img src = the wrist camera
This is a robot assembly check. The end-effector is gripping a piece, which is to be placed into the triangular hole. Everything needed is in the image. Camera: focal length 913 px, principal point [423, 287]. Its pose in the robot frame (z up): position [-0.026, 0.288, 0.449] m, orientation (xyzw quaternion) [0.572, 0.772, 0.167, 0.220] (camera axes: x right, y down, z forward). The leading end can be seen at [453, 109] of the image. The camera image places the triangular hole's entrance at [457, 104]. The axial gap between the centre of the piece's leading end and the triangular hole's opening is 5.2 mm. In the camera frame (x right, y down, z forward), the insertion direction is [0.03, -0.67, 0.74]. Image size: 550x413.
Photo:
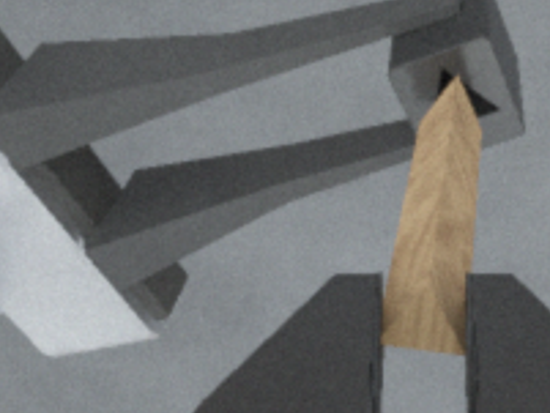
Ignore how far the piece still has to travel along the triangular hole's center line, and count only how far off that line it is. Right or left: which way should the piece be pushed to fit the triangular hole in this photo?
It should be pushed to the right.

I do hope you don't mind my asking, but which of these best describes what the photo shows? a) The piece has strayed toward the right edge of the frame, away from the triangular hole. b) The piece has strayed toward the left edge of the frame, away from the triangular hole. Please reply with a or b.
b

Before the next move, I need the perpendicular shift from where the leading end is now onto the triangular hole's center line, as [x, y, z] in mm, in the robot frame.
[1.4, 1.4, -0.5]

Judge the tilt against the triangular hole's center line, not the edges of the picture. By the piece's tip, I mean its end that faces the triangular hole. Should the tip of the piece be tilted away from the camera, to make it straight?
No

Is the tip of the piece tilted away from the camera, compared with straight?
Yes

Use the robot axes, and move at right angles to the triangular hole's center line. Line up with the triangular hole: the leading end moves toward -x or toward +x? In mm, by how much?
+x, 1.4 mm

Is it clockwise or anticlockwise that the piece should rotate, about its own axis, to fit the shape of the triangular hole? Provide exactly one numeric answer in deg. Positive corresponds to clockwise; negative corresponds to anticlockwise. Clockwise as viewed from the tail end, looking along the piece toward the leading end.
-27.8

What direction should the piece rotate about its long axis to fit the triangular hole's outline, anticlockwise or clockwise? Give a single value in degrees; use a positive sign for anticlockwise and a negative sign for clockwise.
27.8

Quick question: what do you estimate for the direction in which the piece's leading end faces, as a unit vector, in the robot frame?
[-0.03, -0.08, -1.00]

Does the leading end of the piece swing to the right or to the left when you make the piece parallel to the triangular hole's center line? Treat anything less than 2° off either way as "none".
Left

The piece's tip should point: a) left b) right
a

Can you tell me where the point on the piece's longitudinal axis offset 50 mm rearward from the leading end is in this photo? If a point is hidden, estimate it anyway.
[437, 224]

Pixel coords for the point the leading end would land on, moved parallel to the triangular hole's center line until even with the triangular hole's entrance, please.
[453, 97]

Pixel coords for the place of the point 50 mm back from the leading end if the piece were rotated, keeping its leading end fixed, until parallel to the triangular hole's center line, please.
[452, 258]

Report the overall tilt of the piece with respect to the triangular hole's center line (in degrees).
8.7°
